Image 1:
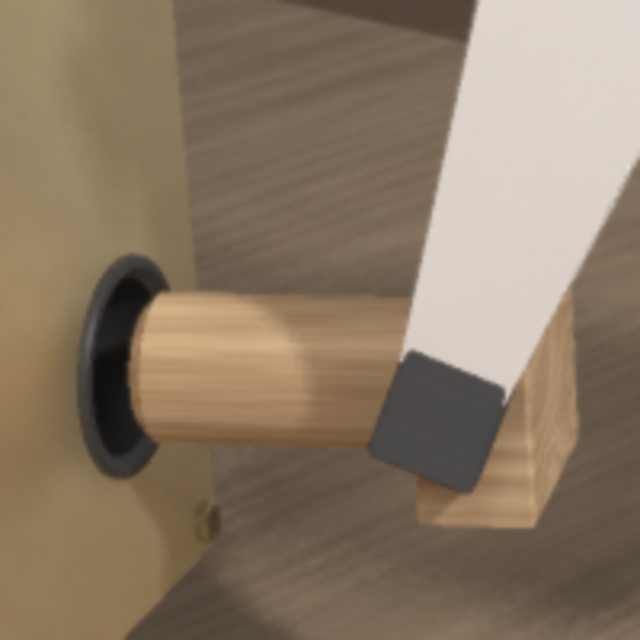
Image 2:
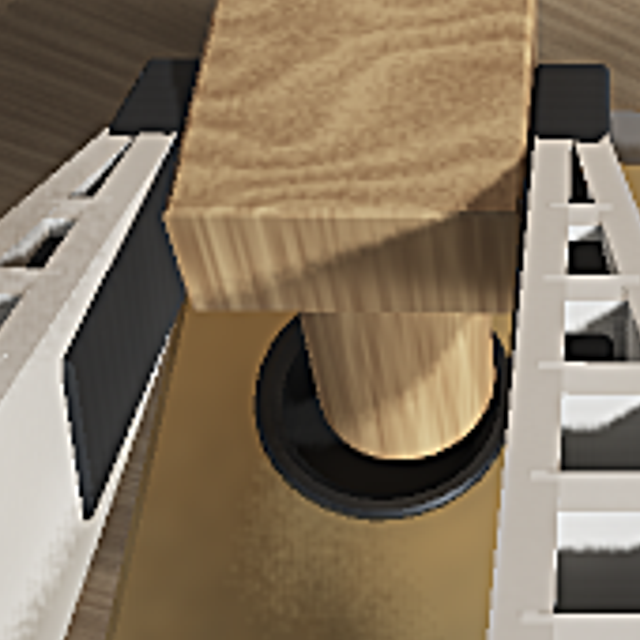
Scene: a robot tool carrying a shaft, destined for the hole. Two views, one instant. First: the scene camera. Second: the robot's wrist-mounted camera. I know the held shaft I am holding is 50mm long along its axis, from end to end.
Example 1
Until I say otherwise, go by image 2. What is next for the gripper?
Swing the shaft's rear end 6° right, pivoting on its tip. Shift the shaft 2.2 mm left. Then push it straight in.
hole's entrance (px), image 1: (134, 366)
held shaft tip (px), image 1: (149, 366)
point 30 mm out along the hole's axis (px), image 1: (365, 379)
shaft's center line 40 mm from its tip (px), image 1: (471, 375)
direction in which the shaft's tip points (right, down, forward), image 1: [-0.99, -0.01, 0.15]
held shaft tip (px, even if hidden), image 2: (408, 385)
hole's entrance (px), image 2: (386, 389)
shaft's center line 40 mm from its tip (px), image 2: (373, 151)
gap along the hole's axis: 3.0 mm
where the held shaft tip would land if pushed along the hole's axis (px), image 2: (407, 399)
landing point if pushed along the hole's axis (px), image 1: (126, 365)
